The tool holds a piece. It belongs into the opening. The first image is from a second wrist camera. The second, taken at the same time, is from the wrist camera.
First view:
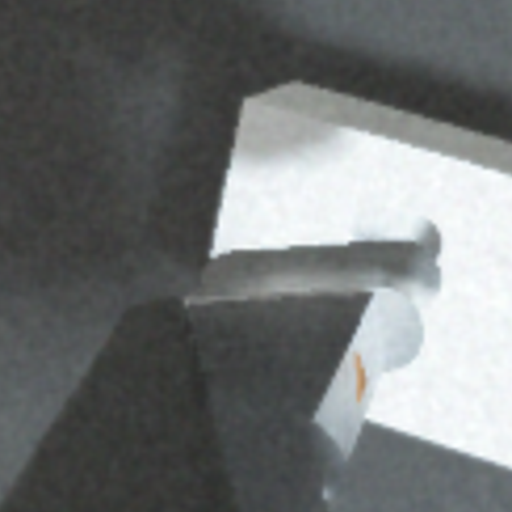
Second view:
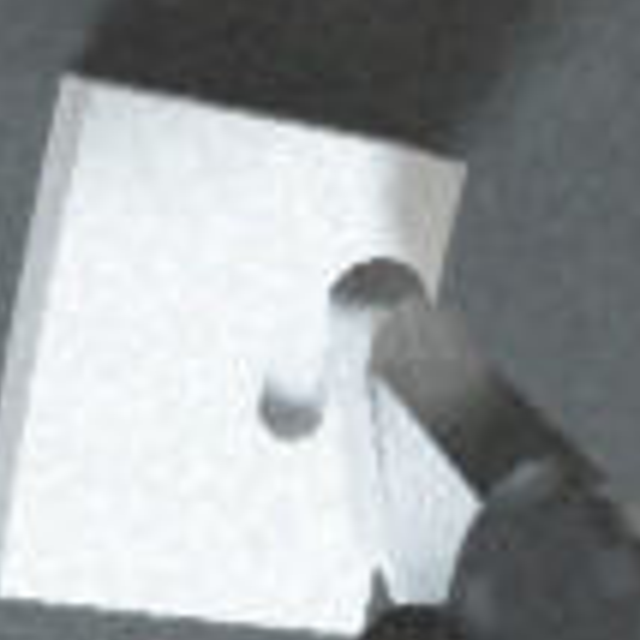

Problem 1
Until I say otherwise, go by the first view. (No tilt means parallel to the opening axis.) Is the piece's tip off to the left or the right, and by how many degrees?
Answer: The left, 3°
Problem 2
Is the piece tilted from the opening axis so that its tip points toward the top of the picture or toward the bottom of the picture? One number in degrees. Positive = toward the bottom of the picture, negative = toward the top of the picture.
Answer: -4
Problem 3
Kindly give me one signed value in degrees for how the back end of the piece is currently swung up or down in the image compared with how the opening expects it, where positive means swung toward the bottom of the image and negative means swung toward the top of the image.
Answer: +4°
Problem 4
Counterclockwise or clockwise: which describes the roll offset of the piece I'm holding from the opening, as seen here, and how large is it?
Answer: Counterclockwise, 20°.
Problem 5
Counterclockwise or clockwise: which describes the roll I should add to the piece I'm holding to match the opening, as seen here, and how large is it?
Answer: Clockwise, 20°.
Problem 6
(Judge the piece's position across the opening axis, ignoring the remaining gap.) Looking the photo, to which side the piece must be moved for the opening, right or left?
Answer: Right
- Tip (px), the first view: (329, 266)
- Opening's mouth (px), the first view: (396, 236)
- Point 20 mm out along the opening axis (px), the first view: (364, 273)
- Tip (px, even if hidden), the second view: (373, 397)
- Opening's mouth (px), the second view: (298, 382)
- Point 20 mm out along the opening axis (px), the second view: (351, 430)
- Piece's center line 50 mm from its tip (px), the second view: (549, 625)
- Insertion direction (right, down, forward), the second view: [-0.43, -0.28, 0.86]
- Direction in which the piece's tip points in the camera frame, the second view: [-0.36, -0.34, 0.87]
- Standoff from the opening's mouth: 23 mm
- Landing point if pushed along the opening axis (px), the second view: (309, 345)
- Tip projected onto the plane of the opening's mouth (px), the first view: (370, 225)
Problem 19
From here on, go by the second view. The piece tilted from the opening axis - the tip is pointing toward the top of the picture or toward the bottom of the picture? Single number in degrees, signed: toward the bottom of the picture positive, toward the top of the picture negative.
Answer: -3
